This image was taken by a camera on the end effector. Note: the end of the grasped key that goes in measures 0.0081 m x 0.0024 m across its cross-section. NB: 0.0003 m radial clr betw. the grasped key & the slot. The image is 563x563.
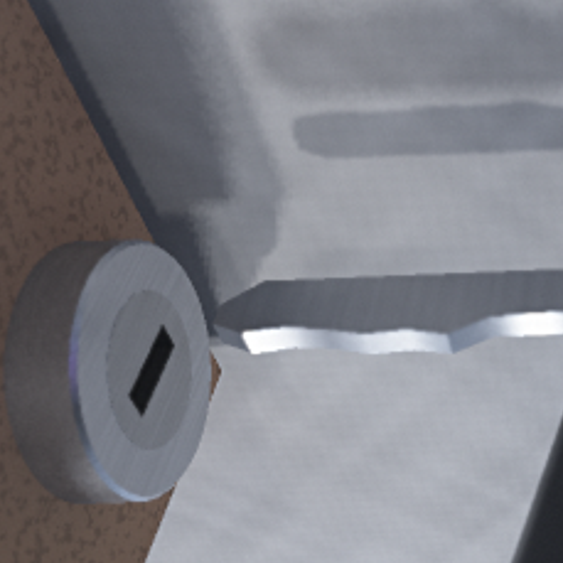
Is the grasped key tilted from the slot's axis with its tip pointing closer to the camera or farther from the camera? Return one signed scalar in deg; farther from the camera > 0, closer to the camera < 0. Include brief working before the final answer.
If it were straight, the grasped key would be seen about 66° from end-on
It's seen about 66° from end-on
Its back end leans 66 - 66 = 0°
=> 0
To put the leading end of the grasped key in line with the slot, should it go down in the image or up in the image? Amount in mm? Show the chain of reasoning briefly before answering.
Tip at [221, 323], slot at [151, 369]
Gap along the axis ≈ 6.6 mm
Pushed straight in, it lands at [145, 326]
Its miss has a component of 43.3 px up in the image
Scale that way ≈ 11.35 px/mm
Offset = 43.3 / 11.35 = 3.8 mm
=> Down, 3.8 mm
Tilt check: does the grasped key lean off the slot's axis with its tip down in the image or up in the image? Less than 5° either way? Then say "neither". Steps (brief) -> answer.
Tip at [221, 323]
20 mm back along its center line: [451, 314]
If it were straight, that would be at [451, 315]
The difference has a component of 1.5 px up in the image
At about 11.28 px/mm, that's 1.5 / 11.28 = 0.1 mm
Its back end leans asin(0.1 / 20) = 0° that way
=> neither
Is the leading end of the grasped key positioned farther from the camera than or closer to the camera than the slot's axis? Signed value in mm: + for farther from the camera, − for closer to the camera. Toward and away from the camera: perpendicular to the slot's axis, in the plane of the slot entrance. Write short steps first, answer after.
Tip at [221, 323], slot at [151, 369]
Gap along the axis ≈ 6.6 mm
Pushed straight in, it lands at [145, 326]
Its miss has a component of 4.9 px closer to the camera
Scale that way ≈ 5.99 px/mm
Offset = 4.9 / 5.99 = 0.8 mm
=> -0.8
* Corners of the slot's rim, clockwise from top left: [161, 323], [174, 345], [141, 418], [127, 395]
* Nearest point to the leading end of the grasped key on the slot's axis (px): [227, 366]
